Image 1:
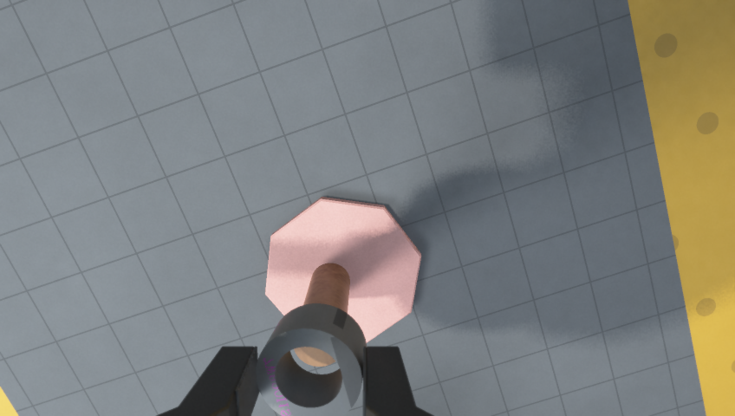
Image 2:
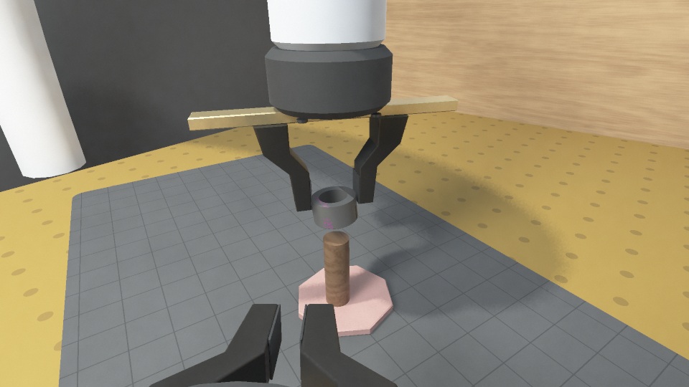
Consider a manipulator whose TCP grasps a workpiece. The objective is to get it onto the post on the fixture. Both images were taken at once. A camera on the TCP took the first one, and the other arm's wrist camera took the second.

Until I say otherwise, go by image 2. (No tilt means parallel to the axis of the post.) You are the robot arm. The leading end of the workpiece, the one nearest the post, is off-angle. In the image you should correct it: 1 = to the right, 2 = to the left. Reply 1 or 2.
2
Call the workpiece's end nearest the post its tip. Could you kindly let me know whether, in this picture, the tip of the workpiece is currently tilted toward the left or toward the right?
The tip is tilted toward the right.
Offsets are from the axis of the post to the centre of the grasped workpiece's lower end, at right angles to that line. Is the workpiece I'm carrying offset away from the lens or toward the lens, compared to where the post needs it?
It's offset away from the lens.
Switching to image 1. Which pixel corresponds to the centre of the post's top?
[318, 343]
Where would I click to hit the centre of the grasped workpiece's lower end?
[319, 347]
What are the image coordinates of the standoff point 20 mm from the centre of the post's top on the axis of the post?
[311, 386]
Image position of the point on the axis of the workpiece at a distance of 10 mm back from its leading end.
[311, 368]
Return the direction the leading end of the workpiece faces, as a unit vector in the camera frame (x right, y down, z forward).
[0.07, -0.22, 0.97]
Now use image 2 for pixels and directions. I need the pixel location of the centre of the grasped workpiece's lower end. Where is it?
[335, 217]
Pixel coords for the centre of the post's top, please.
[336, 238]
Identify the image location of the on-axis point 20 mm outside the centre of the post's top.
[335, 208]
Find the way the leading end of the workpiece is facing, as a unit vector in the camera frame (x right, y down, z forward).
[0.10, 0.89, 0.45]
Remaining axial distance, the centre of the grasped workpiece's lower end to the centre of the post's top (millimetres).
10.6 mm
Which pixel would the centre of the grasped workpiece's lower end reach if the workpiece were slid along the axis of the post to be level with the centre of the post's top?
[336, 232]
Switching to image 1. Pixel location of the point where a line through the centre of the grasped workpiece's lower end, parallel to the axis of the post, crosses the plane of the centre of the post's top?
[323, 327]
